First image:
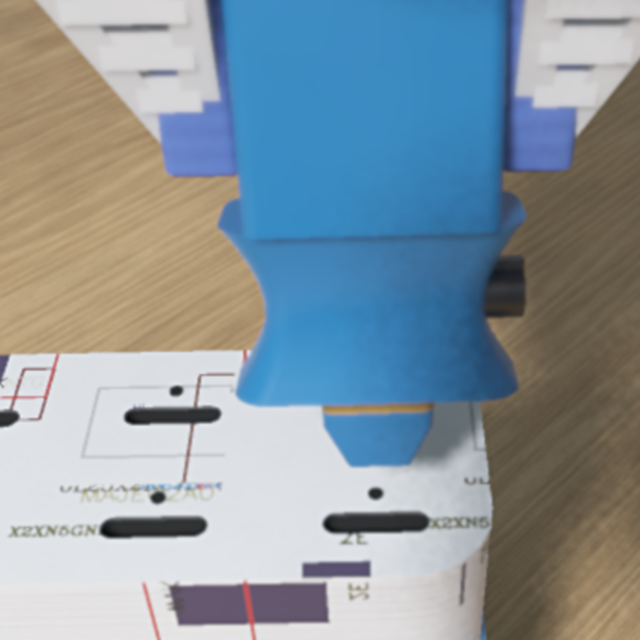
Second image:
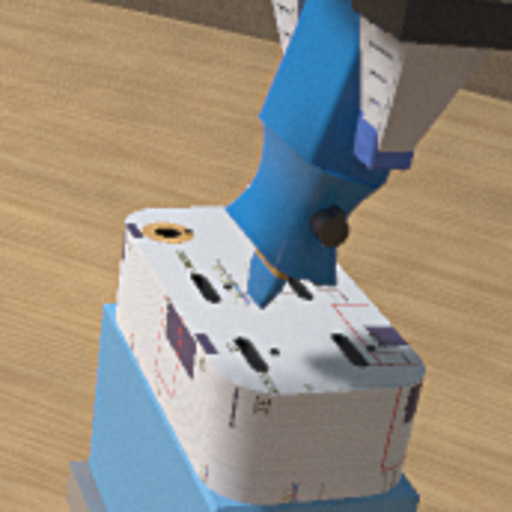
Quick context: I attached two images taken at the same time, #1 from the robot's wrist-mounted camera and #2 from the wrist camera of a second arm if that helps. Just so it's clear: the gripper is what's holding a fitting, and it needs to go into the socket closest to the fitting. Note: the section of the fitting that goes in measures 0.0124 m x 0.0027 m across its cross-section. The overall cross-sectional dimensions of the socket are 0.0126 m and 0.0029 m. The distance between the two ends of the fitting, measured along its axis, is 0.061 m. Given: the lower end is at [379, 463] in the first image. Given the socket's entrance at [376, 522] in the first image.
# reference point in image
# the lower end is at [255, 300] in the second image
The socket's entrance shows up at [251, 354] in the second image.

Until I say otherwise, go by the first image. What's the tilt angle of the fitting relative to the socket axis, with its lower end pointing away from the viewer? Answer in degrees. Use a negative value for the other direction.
-15
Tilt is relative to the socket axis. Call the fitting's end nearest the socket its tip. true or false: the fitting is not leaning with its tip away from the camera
true
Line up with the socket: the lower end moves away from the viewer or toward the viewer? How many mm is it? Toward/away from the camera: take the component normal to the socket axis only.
1 mm away
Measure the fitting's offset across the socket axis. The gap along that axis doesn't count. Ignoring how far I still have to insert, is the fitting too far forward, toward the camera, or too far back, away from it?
It's too far forward.
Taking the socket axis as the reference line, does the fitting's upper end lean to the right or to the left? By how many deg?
1° left
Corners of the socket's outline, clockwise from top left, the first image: [325, 514], [426, 512], [427, 530], [325, 532]
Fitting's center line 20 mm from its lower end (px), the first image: [374, 298]
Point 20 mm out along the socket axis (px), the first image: [373, 401]
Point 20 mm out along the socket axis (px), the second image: [266, 254]
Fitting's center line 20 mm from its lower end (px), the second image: [298, 199]
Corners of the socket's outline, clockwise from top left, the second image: [232, 338], [247, 337], [270, 370], [254, 371]
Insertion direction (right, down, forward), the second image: [-0.11, 0.84, 0.54]
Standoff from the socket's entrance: 11 mm
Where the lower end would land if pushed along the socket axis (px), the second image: [247, 355]
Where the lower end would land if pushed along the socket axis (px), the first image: [380, 528]
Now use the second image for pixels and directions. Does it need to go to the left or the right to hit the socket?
right
